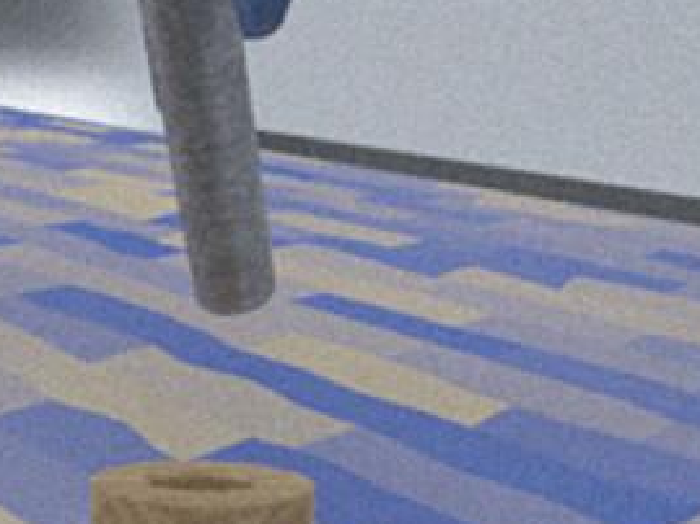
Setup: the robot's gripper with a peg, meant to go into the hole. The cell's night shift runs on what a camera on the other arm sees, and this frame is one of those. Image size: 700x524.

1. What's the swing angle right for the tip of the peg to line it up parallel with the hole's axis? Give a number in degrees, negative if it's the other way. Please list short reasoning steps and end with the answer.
Tip at (237, 302)
30 mm back along its center line: (198, 58)
If it were straight, that would be at (248, 53)
The difference has a component of 49.4 px left
At about 8.24 px/mm, that's 49.4 / 8.24 = 6.0 mm
Its tail end leans asin(6.0 / 30) = 12° that way, so its tip points right
=> -12

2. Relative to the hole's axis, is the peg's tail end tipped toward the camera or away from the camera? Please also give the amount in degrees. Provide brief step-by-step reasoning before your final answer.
If it were straight, the peg would be seen about 89° from end-on
It's seen about 68° from end-on
Its tail end leans 89 - 68 = 21° toward the camera, so its tip points away from the camera
=> Toward, 21°

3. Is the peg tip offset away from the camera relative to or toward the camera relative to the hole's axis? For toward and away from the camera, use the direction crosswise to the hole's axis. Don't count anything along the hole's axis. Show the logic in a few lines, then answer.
Tip at (237, 302), hole at (202, 479)
Gap along the axis ≈ 19.9 mm
Pushed straight in, it lands at (231, 449)
Its miss has a component of 30.9 px away from the camera
Scale that way ≈ 1.33 px/mm
Offset = 30.9 / 1.33 = 23.2 mm
=> Away

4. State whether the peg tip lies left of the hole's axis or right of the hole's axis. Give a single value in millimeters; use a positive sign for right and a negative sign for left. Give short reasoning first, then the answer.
Tip at (237, 302), hole at (202, 479)
Gap along the axis ≈ 19.9 mm
Pushed straight in, it lands at (231, 449)
Its miss has a component of 27.9 px right
Scale that way ≈ 7.67 px/mm
Offset = 27.9 / 7.67 = 3.6 mm
=> 3.6
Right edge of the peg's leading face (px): (268, 297)
